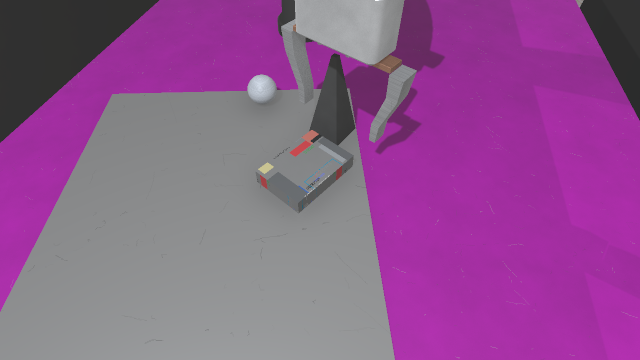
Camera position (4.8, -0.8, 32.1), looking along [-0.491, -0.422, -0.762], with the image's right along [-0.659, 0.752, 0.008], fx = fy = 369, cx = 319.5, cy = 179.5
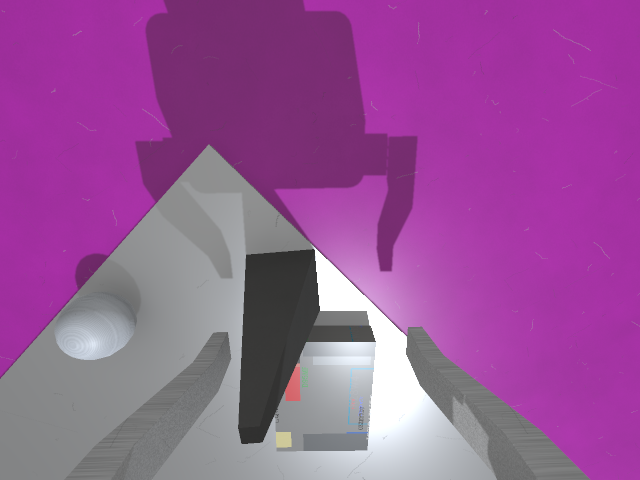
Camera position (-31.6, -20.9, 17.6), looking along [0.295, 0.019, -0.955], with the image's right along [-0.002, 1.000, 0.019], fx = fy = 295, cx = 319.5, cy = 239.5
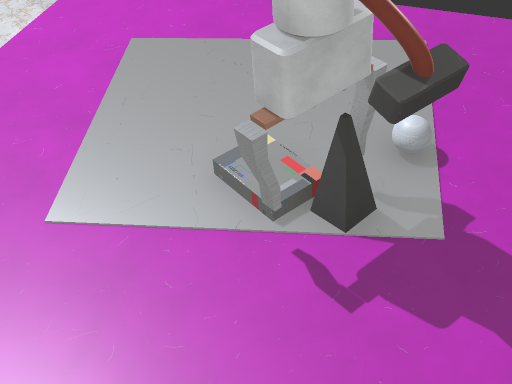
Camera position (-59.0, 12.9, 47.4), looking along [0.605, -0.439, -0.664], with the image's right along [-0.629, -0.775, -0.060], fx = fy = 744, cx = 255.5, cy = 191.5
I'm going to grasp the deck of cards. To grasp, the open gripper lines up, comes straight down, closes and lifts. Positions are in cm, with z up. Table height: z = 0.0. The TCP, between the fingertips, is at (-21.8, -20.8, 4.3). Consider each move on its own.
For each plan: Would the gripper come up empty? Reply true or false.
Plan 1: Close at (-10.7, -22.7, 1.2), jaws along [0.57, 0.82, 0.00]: true
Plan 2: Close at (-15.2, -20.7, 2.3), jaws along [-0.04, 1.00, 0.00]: true
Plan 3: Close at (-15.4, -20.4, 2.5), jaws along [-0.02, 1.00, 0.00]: true
